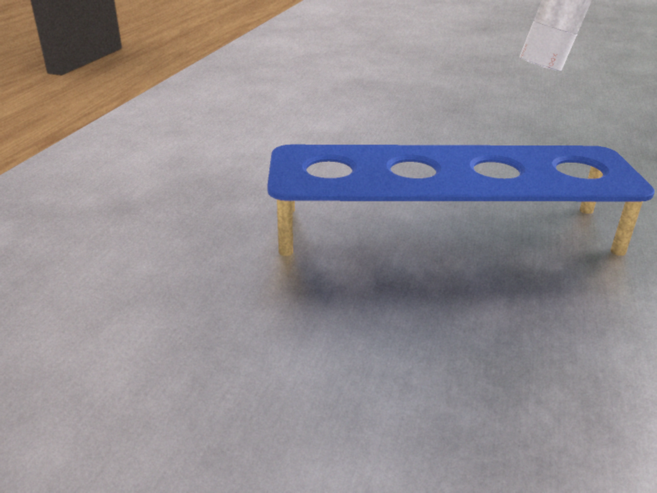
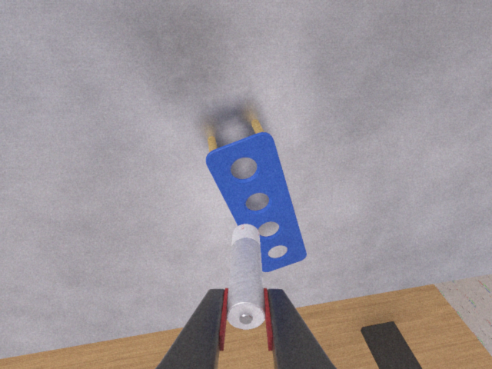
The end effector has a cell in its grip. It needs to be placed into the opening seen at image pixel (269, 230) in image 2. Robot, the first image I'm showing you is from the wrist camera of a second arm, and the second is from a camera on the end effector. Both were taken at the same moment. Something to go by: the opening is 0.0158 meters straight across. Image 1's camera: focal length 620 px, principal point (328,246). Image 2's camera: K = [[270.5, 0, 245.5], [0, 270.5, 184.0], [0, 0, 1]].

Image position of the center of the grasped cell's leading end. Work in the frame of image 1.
(539,64)
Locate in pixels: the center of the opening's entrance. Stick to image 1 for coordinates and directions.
(413,166)
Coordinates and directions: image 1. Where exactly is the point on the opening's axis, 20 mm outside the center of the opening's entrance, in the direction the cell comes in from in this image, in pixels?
(419,109)
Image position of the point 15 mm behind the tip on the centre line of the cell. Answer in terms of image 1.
(559,17)
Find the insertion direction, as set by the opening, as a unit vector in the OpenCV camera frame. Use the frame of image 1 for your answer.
[-0.02, 0.84, 0.54]
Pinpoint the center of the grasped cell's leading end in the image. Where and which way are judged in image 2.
(246,235)
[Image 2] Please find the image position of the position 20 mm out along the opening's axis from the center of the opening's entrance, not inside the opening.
(276,253)
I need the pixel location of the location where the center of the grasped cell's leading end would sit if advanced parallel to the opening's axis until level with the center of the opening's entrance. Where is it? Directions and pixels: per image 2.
(236,196)
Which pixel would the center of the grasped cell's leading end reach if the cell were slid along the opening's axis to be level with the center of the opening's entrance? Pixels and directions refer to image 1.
(522,153)
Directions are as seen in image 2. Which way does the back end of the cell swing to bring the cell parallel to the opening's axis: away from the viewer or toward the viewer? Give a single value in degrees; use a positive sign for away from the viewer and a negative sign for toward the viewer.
14
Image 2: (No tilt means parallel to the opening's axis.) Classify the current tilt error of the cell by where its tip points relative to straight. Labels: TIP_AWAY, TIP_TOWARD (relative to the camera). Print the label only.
TIP_AWAY
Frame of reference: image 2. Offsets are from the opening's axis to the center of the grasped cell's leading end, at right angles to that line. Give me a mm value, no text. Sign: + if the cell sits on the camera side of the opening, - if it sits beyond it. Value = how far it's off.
39.3
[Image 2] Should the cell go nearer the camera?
No
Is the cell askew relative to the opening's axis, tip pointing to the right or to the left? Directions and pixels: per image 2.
right
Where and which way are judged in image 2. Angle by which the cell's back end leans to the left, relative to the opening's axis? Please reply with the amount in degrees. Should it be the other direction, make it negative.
7
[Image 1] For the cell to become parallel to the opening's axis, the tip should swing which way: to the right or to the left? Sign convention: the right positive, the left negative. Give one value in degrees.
13
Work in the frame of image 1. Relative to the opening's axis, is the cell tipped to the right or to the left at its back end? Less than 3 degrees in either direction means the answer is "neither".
right
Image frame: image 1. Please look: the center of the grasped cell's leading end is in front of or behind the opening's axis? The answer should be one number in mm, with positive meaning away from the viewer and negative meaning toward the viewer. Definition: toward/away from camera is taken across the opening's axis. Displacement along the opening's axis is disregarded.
21.1
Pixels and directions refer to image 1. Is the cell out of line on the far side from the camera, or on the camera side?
On the far side from the camera, 21.1 mm.
